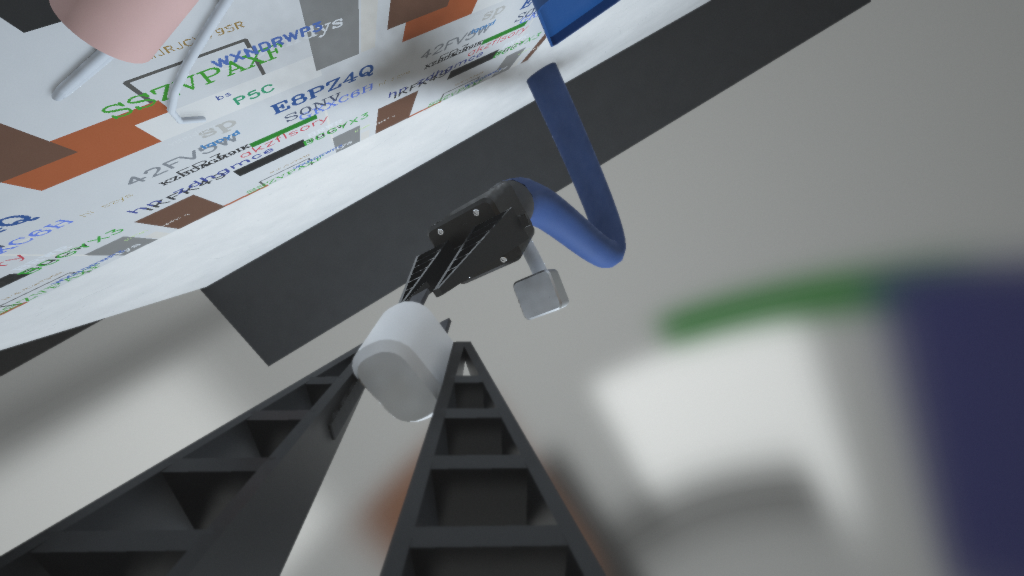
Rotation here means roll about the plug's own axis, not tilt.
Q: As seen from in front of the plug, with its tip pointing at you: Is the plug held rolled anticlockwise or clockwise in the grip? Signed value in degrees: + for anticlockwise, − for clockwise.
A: -28.9

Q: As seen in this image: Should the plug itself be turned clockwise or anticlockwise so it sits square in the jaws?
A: clockwise

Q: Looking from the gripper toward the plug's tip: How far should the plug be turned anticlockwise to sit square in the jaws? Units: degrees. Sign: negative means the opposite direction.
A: -28.9

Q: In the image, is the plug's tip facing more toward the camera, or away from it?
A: away

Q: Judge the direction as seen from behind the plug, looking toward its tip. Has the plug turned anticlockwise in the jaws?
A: yes
